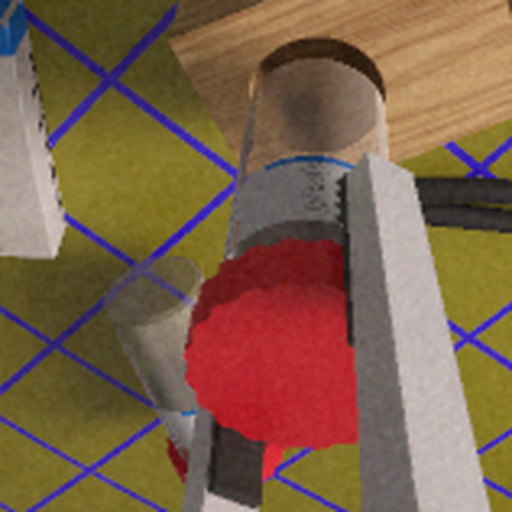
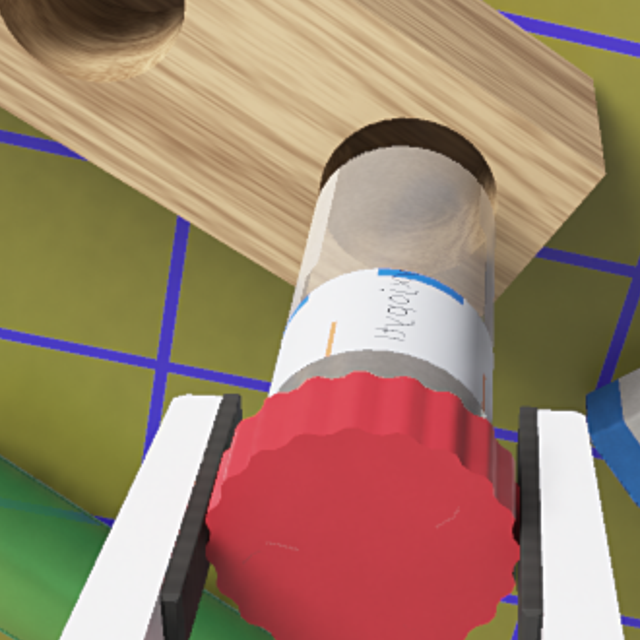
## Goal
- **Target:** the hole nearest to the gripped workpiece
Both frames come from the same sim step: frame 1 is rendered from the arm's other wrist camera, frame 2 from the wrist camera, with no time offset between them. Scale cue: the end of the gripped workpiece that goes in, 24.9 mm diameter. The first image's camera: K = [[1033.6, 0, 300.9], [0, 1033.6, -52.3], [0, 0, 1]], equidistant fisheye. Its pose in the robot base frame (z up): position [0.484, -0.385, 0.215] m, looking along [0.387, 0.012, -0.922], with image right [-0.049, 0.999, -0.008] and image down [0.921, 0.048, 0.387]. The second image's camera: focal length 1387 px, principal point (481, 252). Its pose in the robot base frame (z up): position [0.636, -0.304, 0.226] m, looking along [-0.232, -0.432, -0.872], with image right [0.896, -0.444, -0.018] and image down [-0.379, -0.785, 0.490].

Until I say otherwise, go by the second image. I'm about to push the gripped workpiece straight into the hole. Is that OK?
Yes. It's lined up and straight, so push it straight in.
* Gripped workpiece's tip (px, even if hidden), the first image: (316, 116)
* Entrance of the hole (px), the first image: (317, 97)
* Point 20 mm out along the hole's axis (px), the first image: (317, 157)
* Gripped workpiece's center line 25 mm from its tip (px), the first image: (312, 197)
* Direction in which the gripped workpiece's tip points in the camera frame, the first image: [0.04, -0.37, 0.93]
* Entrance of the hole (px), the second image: (408, 199)
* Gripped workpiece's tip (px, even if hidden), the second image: (405, 223)
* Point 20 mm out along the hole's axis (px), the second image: (398, 270)
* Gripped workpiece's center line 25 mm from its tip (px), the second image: (391, 326)
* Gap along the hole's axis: 6.9 mm
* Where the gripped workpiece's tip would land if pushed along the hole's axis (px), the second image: (408, 200)
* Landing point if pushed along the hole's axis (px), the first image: (316, 96)
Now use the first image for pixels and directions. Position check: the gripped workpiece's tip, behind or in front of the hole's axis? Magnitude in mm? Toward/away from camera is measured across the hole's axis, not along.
0.1 mm in front
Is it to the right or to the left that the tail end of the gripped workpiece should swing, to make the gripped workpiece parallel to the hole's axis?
Right
